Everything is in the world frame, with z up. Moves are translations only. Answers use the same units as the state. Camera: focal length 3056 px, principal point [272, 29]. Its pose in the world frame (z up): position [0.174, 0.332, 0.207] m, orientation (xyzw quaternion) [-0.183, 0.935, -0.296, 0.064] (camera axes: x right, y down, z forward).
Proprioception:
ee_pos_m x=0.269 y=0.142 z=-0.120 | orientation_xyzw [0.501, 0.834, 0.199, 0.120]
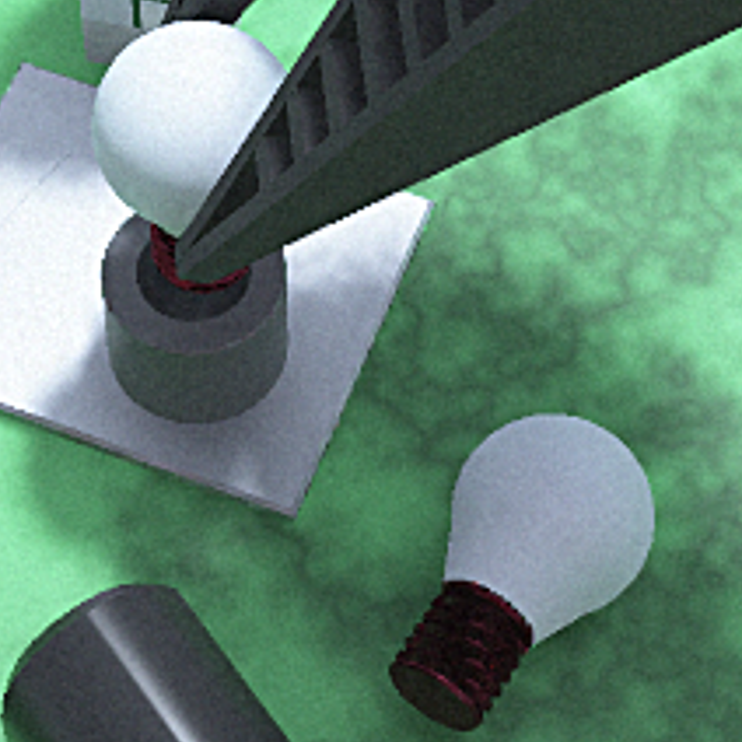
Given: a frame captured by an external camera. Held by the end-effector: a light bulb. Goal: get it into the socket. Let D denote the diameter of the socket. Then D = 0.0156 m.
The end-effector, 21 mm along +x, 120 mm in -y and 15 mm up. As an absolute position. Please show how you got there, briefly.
Now at x=0.269 y=0.142 z=-0.120
Move by x=0.021 y=-0.120 z=0.015
x: 0.269 + 0.021 = 0.290
y: 0.142 - 0.120 = 0.022
z: -0.120 + 0.015 = -0.105
Final answer: x=0.290 y=0.022 z=-0.105
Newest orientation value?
[0.501, 0.834, 0.199, 0.120]
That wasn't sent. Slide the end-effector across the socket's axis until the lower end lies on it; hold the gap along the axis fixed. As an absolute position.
x=0.270 y=0.143 z=-0.120
